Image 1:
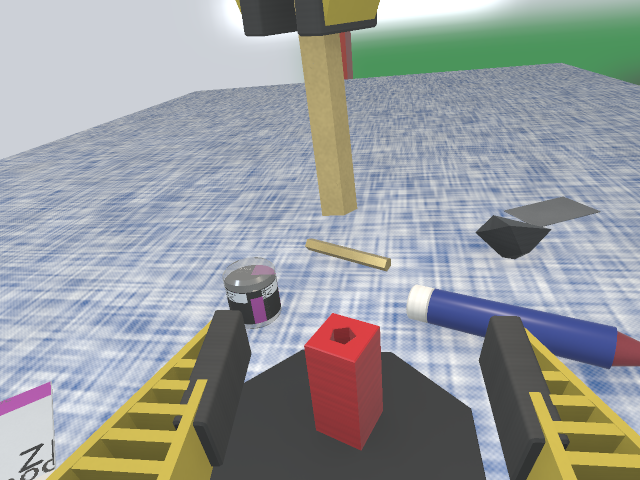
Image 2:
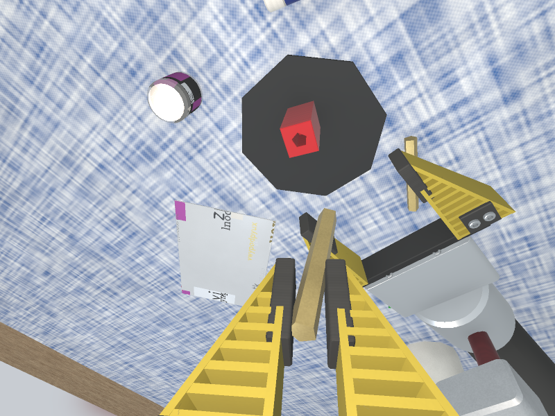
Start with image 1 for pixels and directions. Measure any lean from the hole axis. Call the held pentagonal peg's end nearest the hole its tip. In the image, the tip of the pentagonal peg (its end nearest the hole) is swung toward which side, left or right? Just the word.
right
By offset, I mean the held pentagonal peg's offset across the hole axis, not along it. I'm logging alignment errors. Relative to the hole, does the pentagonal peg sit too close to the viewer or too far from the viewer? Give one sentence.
It sits too close to the viewer.
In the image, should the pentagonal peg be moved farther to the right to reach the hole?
No
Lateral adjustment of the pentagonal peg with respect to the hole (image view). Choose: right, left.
Left
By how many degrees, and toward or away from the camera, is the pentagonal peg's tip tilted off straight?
8 degrees, toward the camera.
